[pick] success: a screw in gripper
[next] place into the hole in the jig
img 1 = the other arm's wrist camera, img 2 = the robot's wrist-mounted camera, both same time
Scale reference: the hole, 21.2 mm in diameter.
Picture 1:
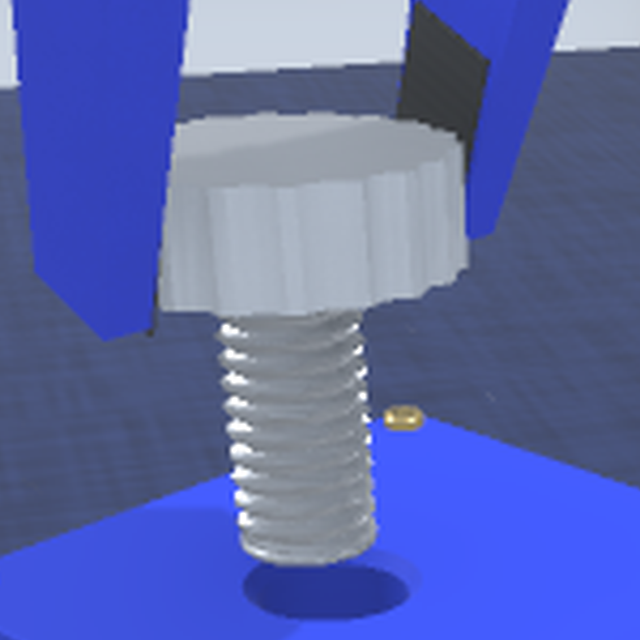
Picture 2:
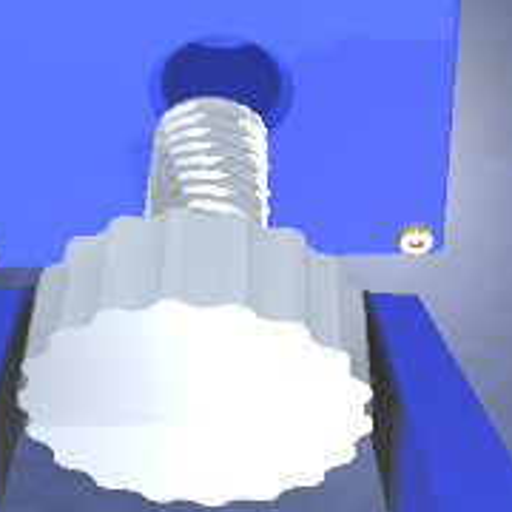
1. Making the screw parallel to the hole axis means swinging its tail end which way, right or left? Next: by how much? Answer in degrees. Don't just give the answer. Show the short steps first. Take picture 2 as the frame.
Leading end at [211, 135]
50 mm back along its center line: [194, 397]
If it were straight, that would be at [204, 388]
The difference has a component of 9.7 px left
At about 7.4 px/mm, that's 9.7 / 7.4 = 1.3 mm
Its tail end leans asin(1.3 / 50) = 1° that way, so its leading end points right
Answer: Right, 1°

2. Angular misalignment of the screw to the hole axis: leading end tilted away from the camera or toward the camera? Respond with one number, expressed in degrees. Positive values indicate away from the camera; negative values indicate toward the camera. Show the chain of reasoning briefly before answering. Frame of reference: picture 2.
If it were straight, the screw would be seen about 42° from end-on
It's seen about 45° from end-on
Its tail end leans 45 - 42 = 3° away from the camera, so its leading end points toward the camera
Answer: -3

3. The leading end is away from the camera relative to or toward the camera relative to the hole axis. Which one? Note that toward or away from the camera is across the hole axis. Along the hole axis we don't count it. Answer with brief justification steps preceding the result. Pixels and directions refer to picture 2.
Picture 2: leading end at [211, 135], hole at [220, 92]
Picture 1: leading end at [309, 542], hole at [332, 582]
Let g be the gap along the axis, d the offset away from picture 2's camera, and s the offset to the right in picture 2
s ≈ -1.5 mm
In picture 2 it looks 7.5 mm out along the axis: 0.64 g + 0.77 d = 7.5
In picture 1 it looks 5.6 mm out along the axis: 0.91 g + 0.33 d - 0.24 s = 5.6
Solving: g = 3.2 mm, d = 7.1 mm
Answer: Away
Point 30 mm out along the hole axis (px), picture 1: [315, 369]
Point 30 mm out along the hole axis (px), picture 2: [218, 222]
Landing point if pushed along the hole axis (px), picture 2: [211, 123]
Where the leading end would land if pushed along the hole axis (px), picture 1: [310, 564]
